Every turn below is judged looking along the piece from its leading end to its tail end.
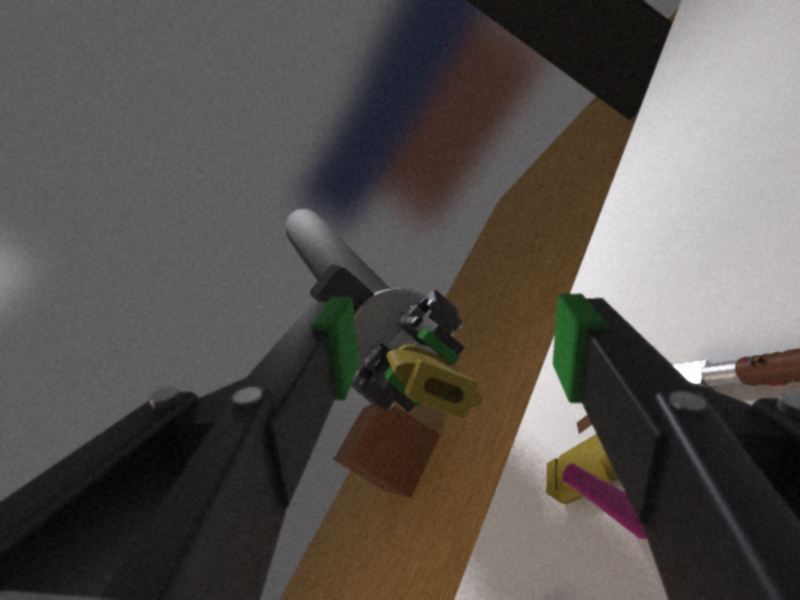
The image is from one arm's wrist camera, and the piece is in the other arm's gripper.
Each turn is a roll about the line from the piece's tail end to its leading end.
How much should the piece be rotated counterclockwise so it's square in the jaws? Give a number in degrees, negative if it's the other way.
-20
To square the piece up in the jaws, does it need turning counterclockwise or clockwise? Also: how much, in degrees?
20 deg clockwise
